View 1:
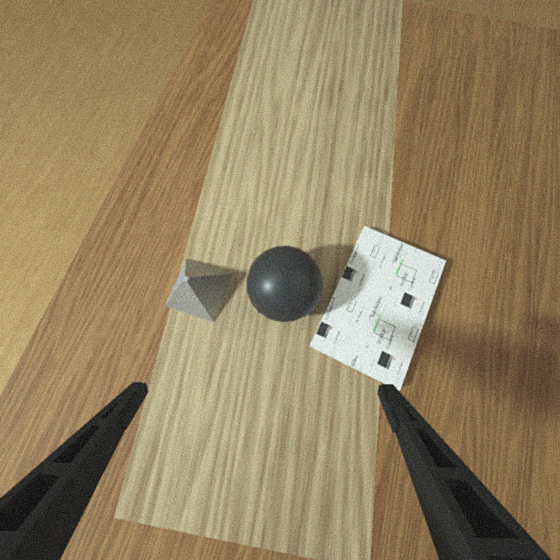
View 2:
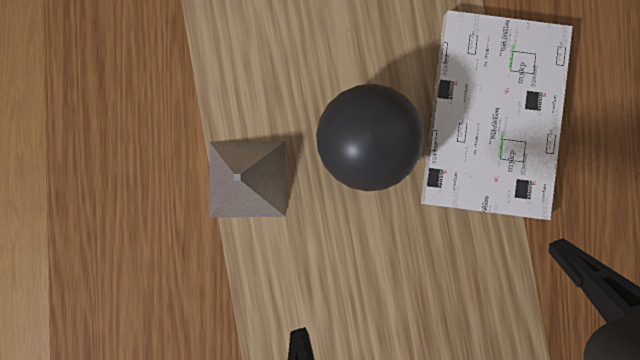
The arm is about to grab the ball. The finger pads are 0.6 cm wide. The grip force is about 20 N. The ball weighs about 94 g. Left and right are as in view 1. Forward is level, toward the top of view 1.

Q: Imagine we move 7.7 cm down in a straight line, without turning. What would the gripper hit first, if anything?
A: Nothing
